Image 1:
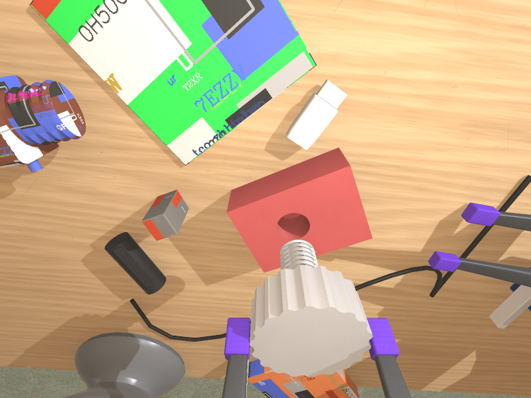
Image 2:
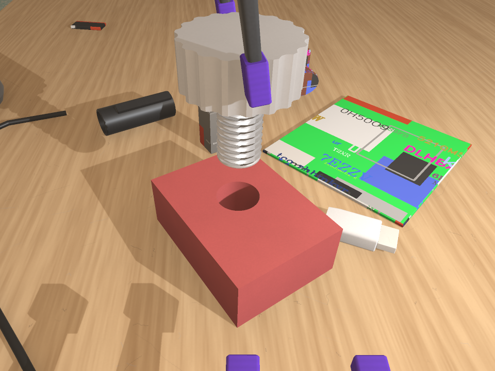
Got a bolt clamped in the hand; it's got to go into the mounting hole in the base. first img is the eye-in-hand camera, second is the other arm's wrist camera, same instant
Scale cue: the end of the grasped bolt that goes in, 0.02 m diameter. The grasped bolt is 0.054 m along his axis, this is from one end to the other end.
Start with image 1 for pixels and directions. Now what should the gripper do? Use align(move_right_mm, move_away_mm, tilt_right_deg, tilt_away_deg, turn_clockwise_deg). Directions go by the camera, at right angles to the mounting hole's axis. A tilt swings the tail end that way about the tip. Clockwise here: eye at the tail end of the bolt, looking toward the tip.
align(0.0, 0.0, 0, 0, 0)
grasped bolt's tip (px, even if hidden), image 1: (297, 252)
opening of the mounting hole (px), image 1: (293, 226)
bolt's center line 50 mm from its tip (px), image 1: (309, 336)
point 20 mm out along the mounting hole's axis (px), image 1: (296, 247)
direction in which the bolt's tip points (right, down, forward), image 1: [0.00, -0.52, 0.85]
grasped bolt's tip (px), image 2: (238, 155)
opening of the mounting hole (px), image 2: (237, 195)
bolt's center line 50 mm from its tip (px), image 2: (241, 44)
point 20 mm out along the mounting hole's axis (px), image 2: (238, 162)
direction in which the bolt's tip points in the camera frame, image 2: [-0.03, 0.76, 0.65]
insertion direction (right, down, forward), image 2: [-0.03, 0.76, 0.65]
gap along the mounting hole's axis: 24 mm
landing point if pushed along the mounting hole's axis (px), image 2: (237, 195)
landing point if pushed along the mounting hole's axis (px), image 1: (293, 226)
